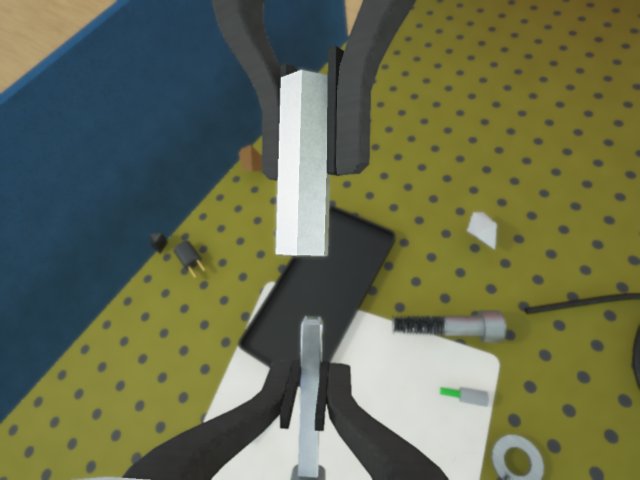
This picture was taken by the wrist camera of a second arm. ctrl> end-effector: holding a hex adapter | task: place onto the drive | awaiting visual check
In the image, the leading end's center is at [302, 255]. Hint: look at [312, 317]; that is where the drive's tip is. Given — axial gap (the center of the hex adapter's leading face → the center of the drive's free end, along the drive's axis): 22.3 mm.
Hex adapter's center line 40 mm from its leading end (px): [307, 91]
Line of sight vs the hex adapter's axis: 87.8°
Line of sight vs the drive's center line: 75.5°
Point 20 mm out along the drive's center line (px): [313, 255]
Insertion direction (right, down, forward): [-0.03, 1.00, 0.04]
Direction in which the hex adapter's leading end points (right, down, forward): [-0.03, 1.00, -0.01]
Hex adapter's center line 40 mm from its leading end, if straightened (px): [306, 87]
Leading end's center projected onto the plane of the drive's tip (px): [300, 346]

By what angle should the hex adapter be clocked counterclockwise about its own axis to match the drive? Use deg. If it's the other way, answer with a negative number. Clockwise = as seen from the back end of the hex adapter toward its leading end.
35.7

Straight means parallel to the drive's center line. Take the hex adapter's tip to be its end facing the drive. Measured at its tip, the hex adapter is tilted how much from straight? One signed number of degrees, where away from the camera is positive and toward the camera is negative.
-2.7°

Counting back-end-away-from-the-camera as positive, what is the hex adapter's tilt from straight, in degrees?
2.7 degrees

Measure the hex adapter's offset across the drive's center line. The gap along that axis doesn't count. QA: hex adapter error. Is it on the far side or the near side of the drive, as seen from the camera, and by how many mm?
Near side, 27.0 mm

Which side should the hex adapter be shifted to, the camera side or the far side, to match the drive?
The far side, 27.0 mm.

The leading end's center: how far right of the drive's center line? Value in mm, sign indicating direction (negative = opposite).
-3.1
